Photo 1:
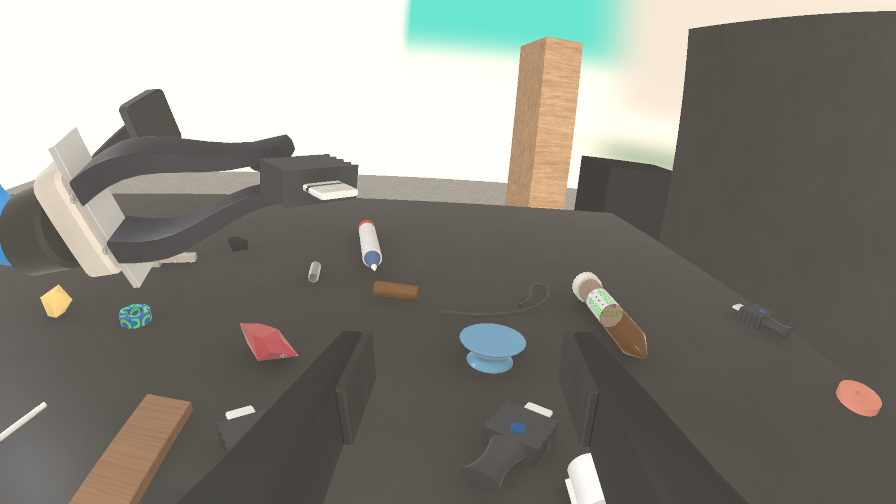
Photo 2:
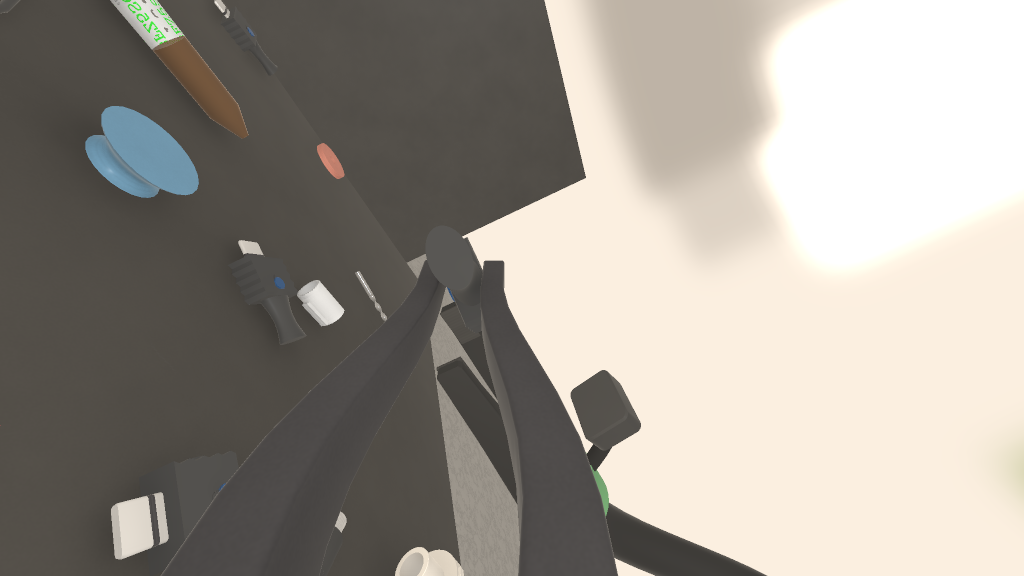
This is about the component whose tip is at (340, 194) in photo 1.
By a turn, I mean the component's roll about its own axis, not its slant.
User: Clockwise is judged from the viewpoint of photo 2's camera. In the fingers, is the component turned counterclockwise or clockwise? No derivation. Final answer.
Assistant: Counterclockwise
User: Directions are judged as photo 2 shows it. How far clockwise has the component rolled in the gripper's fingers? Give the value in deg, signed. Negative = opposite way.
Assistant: -24
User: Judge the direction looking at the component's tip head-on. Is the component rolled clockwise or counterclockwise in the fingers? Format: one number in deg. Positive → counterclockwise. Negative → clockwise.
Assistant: -24
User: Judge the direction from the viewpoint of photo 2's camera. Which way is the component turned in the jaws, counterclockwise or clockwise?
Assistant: Counterclockwise
